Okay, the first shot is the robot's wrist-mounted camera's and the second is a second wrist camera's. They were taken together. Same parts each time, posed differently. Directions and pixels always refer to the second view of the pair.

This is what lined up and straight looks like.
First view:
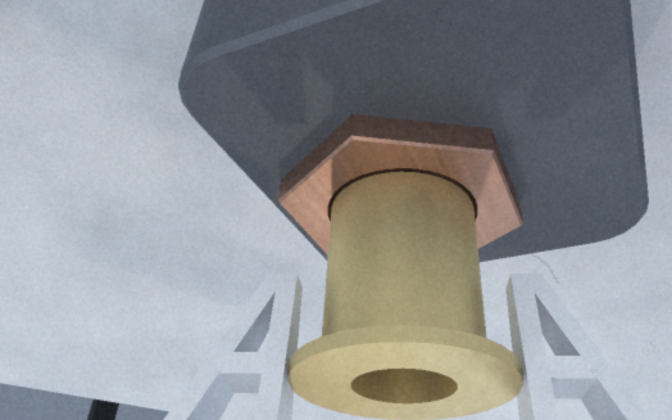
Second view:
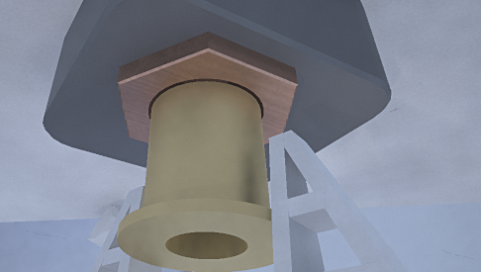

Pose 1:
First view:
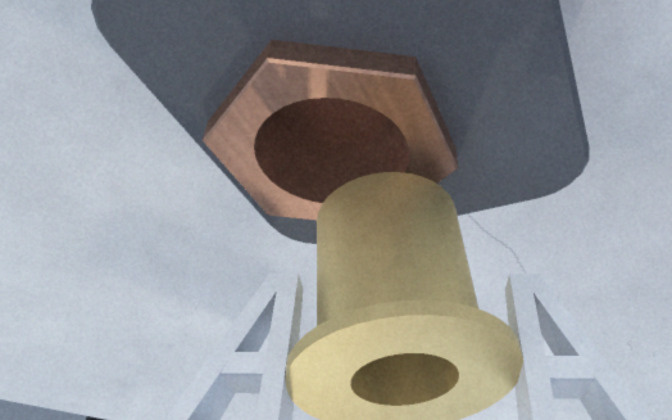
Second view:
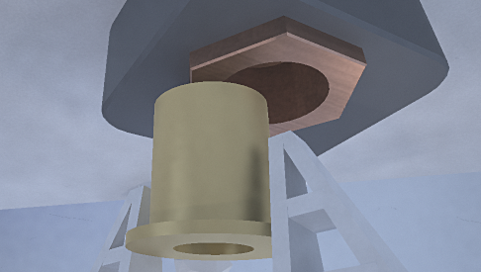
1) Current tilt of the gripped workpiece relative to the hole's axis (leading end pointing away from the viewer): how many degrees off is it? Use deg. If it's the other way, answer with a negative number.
-7

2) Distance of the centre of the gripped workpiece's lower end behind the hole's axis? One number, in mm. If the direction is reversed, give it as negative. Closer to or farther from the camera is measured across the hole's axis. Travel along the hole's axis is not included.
-5.1

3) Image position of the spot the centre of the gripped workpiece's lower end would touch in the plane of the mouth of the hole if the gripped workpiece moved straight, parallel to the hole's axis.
(209, 89)

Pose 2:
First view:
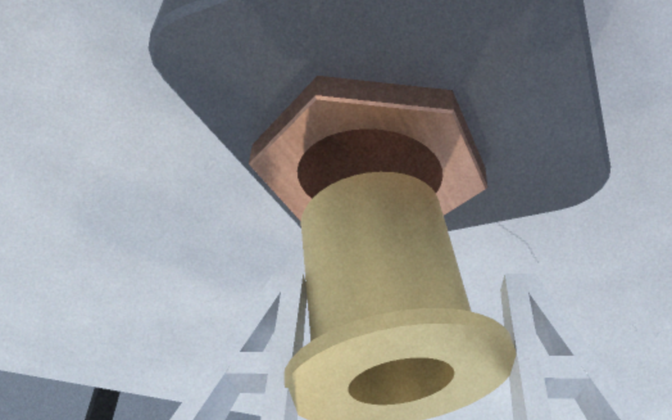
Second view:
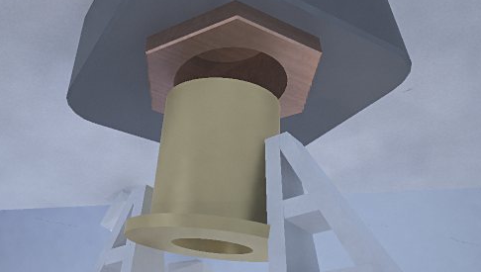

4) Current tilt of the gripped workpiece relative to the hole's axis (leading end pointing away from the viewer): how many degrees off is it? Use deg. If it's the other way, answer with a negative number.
-9

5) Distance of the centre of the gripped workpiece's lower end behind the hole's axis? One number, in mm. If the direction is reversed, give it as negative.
-2.0

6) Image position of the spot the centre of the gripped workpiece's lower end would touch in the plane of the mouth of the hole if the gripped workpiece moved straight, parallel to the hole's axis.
(221, 80)

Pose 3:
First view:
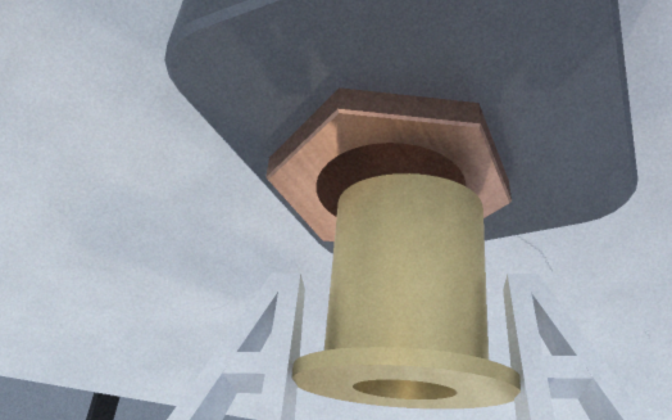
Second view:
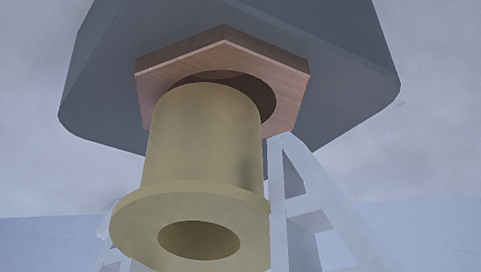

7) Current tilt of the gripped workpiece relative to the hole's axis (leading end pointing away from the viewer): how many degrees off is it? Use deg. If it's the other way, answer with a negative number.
+8

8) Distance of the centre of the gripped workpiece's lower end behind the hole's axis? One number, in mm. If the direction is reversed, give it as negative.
+1.3

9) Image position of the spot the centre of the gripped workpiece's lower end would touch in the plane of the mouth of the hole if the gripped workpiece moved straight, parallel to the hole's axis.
(205, 109)

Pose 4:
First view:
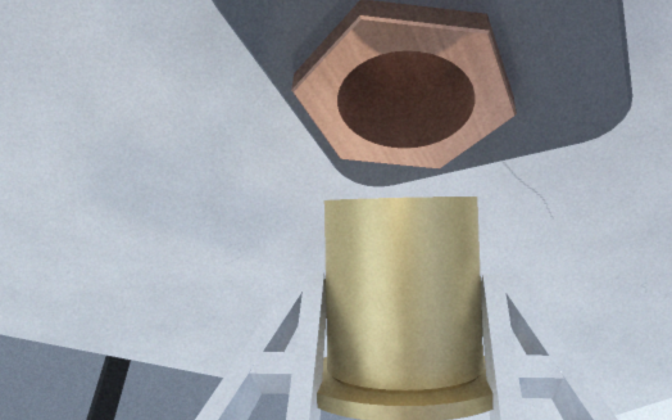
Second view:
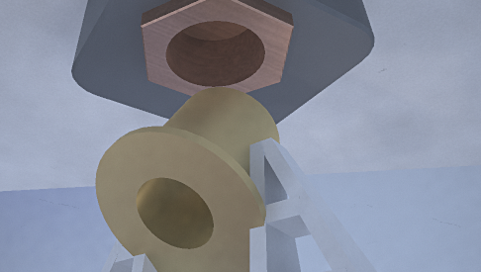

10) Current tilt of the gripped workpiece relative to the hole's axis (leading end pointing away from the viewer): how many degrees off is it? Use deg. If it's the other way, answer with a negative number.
+28

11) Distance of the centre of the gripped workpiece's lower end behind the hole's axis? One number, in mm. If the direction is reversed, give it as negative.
+1.1

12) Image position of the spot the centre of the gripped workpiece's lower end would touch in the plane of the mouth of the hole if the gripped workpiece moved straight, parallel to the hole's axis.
(223, 59)
